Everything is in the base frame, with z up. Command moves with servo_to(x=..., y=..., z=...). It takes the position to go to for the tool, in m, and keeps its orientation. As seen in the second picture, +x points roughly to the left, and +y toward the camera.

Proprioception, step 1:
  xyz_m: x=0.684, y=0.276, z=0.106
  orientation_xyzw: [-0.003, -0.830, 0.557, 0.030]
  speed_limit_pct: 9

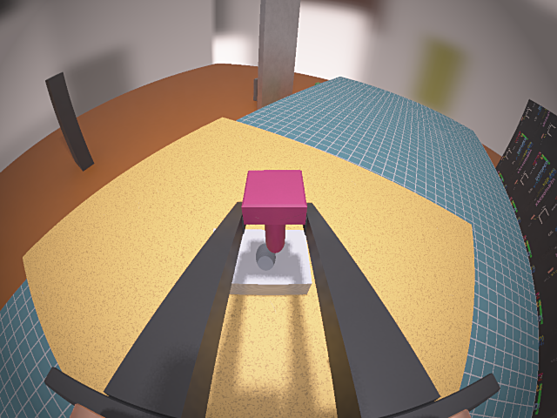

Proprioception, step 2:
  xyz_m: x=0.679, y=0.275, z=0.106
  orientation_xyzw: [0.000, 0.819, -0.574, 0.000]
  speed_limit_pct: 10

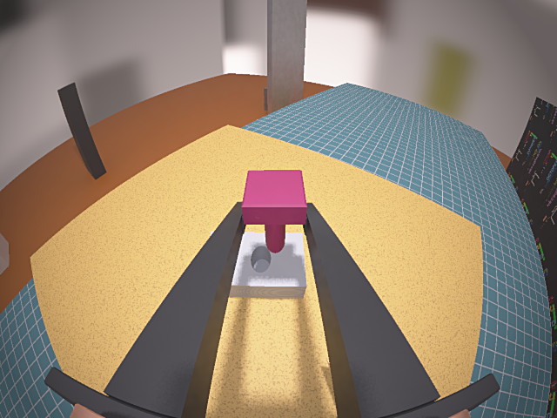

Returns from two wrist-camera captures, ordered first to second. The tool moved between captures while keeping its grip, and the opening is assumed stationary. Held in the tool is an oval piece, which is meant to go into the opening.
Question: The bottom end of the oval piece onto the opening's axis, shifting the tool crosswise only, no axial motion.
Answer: servo_to(x=0.689, y=0.275, z=0.106)

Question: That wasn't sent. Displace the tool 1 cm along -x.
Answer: servo_to(x=0.669, y=0.275, z=0.106)

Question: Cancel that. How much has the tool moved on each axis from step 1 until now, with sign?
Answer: x=-0.005, y=-0.001, z=0.000
